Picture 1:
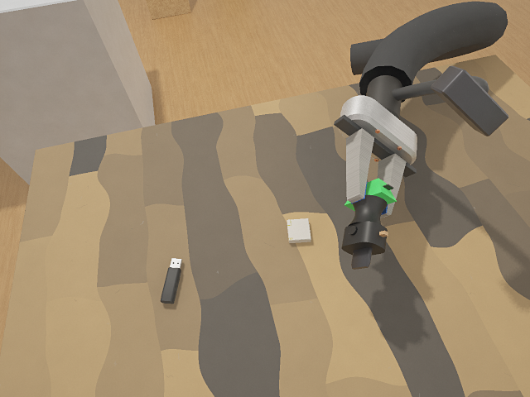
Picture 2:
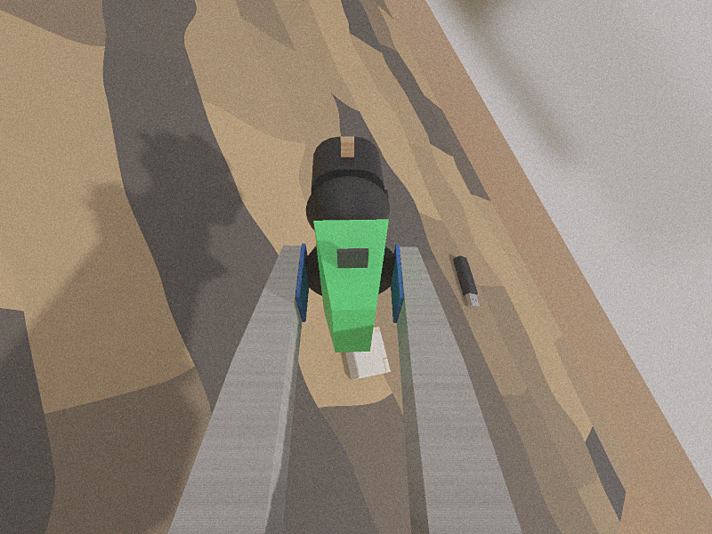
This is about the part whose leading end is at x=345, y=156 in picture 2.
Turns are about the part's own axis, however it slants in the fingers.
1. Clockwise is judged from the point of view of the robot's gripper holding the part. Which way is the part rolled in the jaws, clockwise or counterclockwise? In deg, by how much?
0 degrees
